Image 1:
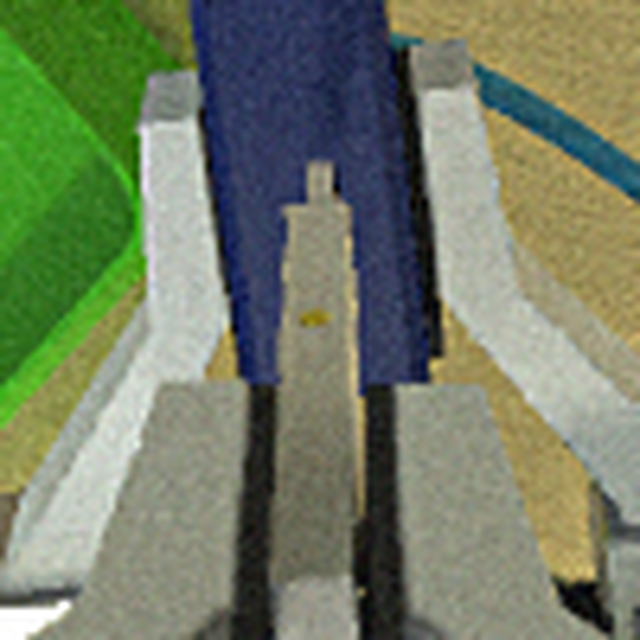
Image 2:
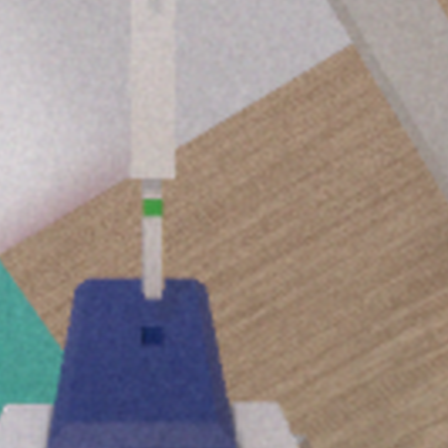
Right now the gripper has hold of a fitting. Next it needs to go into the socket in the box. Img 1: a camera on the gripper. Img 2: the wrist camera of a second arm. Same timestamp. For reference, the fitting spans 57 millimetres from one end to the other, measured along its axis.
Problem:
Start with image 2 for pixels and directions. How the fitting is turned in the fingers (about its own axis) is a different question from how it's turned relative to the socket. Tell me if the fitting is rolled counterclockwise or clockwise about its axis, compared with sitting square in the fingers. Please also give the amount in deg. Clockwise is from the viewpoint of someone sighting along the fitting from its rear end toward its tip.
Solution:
Hard to tell from this view: probably between 6° clockwise and 24° counterclockwise. I'd look again from closer, or from another side.

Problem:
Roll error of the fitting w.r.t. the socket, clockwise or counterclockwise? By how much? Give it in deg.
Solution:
Can't tell exactly from this view: somewhere between 22° clockwise and 7° counterclockwise. I'd look again from closer, or from another side.

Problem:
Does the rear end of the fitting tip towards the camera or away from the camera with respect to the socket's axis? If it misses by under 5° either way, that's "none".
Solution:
none

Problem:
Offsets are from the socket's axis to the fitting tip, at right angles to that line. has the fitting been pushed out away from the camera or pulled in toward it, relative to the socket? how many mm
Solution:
pushed out away from the camera, 2.1 mm
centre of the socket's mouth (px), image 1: (324, 191)
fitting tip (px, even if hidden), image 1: (322, 187)
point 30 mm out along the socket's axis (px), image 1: (321, 382)
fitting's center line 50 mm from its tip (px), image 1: (319, 568)
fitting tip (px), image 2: (153, 291)
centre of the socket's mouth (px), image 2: (152, 335)
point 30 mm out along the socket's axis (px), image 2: (151, 36)
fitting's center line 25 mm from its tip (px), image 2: (153, 45)
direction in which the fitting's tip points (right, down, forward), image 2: [0.00, 0.99, 0.13]
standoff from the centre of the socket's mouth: 3.9 mm
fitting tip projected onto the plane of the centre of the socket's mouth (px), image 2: (153, 327)
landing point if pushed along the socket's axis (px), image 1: (322, 167)
